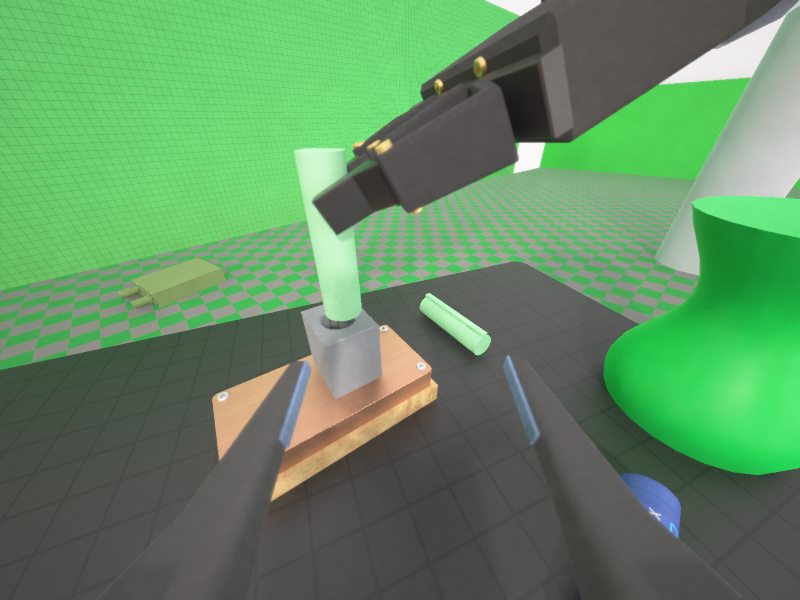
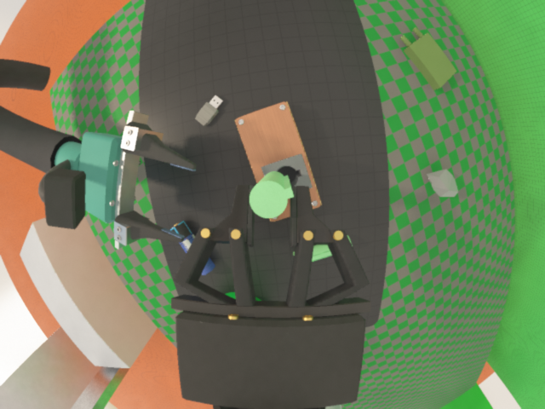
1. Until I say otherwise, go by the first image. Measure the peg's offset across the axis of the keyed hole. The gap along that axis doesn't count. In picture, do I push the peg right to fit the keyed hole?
No

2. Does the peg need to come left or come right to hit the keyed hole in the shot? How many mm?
Left, 3 mm

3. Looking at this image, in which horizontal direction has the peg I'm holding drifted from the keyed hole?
To the right.

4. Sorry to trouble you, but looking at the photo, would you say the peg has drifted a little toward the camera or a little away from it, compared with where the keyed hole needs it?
toward

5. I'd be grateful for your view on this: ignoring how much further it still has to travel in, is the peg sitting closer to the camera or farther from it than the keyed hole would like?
closer

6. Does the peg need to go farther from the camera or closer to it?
Farther from the camera, by 10 mm.
